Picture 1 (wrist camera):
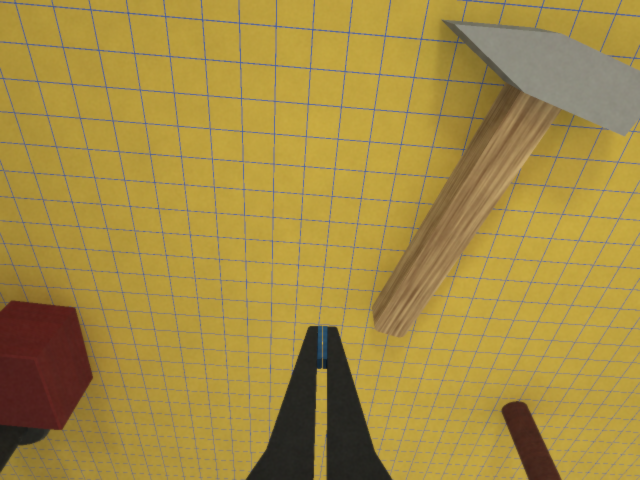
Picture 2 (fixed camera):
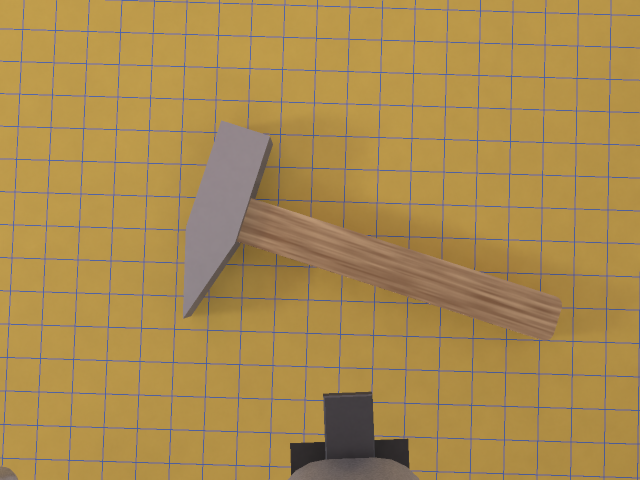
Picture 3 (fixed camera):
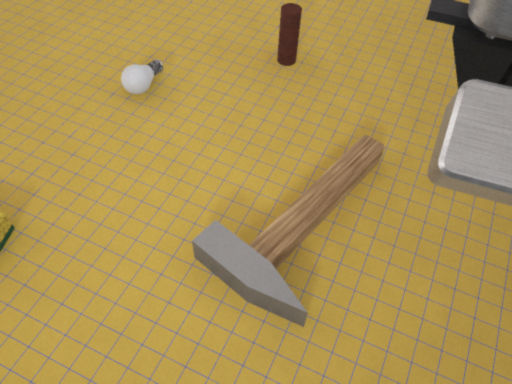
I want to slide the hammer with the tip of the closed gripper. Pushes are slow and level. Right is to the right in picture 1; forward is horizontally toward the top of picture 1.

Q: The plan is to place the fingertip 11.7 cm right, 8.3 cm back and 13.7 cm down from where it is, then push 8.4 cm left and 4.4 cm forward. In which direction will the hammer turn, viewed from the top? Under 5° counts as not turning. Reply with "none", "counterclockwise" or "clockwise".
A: clockwise
